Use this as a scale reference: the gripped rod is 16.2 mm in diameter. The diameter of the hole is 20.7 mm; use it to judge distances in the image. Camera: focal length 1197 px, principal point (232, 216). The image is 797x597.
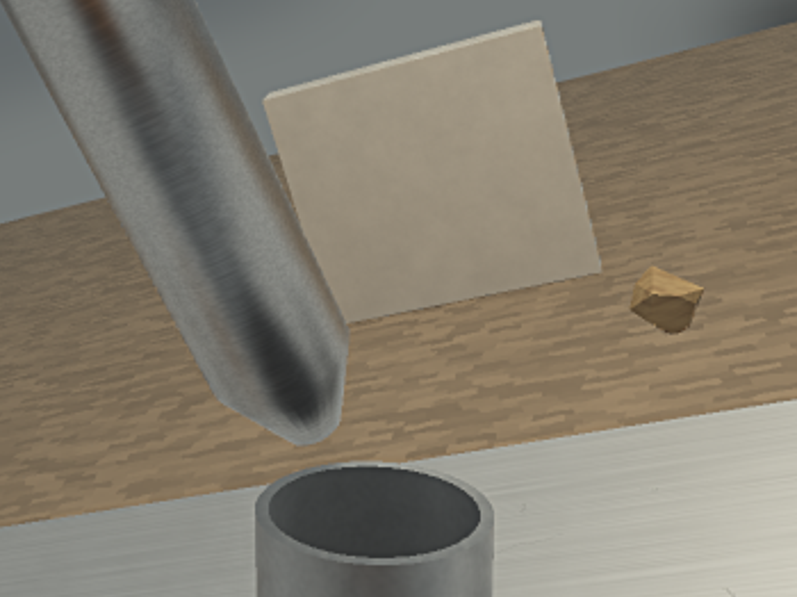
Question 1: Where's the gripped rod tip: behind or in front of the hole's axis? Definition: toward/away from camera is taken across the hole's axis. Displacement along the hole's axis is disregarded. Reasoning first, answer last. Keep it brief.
Leading end at (313, 425), hole at (373, 508)
Gap along the axis ≈ 2.6 mm
Pushed straight in, it lands at (313, 447)
Its miss has a component of 59.6 px away from the viewer
Scale that way ≈ 3.87 px/mm
Offset = 59.6 / 3.87 = 15.4 mm
So: Behind
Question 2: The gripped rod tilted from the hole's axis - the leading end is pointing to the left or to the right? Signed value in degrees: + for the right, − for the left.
+21
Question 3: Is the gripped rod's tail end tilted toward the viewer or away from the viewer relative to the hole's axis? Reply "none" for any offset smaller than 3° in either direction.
Toward
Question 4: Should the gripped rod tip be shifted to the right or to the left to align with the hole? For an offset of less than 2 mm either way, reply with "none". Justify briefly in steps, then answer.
Leading end at (313, 425), hole at (373, 508)
Gap along the axis ≈ 2.6 mm
Pushed straight in, it lands at (313, 447)
Its miss has a component of 59.3 px to the left
Scale that way ≈ 9.57 px/mm
Offset = 59.3 / 9.57 = 6.2 mm
So: Right
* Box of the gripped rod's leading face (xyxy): [286, 405, 340, 445]
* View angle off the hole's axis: 65°
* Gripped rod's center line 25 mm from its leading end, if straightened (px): (311, 203)
